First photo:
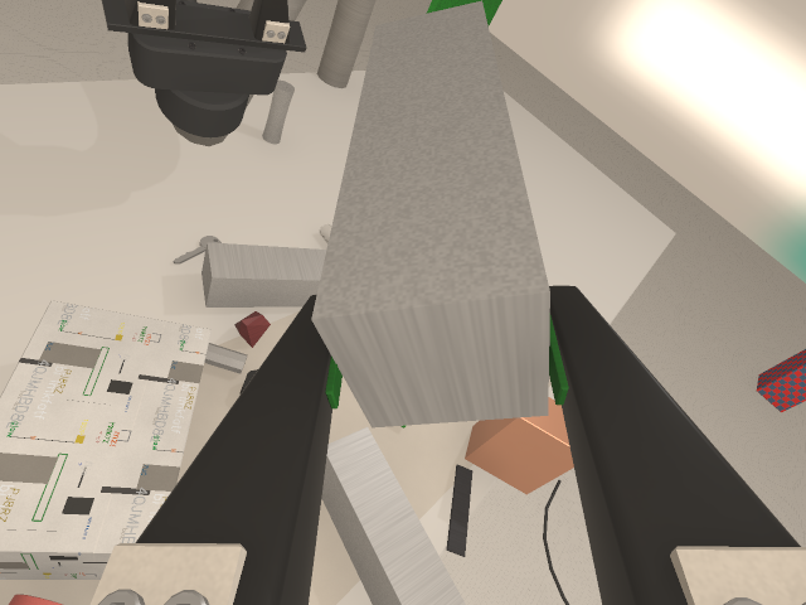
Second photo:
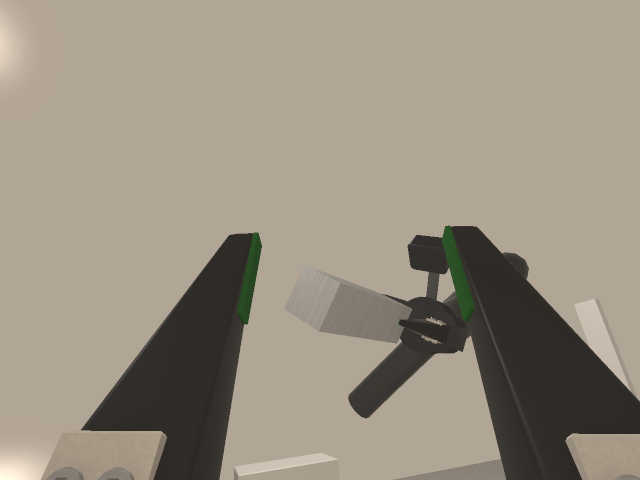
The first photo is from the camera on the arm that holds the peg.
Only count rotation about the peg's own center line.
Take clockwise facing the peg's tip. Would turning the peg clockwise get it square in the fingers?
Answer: no

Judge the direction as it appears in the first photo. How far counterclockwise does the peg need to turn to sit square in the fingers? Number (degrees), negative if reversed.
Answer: -8.0

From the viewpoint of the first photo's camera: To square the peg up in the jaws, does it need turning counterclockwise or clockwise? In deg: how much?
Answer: 8.0° clockwise
